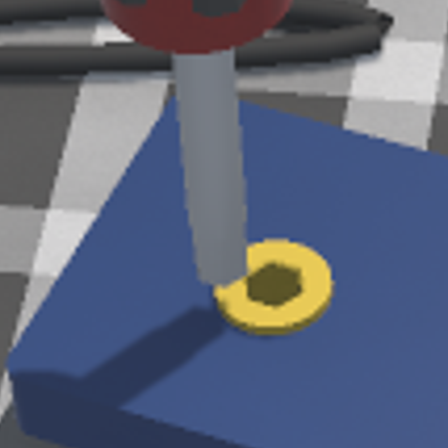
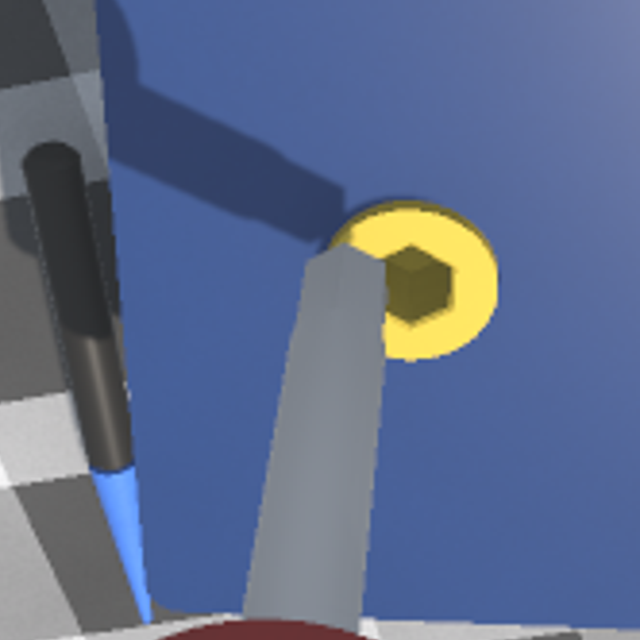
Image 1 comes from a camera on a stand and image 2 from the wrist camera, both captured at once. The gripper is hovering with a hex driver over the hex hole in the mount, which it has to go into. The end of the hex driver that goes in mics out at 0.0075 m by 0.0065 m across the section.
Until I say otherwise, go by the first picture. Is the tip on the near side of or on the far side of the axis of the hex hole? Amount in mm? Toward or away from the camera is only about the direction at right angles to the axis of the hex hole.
2.4 mm to the near side
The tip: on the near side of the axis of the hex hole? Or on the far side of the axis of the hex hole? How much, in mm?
2.4 mm to the near side
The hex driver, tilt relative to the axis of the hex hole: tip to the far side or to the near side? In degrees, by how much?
1° to the far side
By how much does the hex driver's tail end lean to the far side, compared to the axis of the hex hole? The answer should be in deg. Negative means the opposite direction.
-1
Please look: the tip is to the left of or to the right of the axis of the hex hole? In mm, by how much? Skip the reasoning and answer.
6.5 mm left
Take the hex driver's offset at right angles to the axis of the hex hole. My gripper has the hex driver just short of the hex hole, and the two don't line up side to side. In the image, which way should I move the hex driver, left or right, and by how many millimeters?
Right, 6.5 mm
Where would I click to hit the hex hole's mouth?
(273, 283)
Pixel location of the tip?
(222, 269)
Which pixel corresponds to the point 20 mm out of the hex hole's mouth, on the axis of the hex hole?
(263, 177)
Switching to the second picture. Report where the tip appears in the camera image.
(347, 277)
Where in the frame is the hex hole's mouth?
(409, 287)
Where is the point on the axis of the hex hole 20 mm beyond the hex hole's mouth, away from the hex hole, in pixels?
(402, 425)
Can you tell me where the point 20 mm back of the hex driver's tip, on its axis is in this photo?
(327, 428)
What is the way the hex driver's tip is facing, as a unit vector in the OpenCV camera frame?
[0.03, -0.60, 0.80]
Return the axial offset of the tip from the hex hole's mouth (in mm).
6.2
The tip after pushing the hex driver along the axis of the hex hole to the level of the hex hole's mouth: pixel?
(351, 239)
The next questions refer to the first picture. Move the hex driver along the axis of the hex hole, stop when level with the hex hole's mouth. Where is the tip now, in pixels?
(225, 301)
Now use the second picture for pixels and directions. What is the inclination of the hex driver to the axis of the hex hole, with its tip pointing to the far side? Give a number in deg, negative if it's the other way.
-1
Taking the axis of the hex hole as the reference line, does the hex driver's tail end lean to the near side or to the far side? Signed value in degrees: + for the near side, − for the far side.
-1
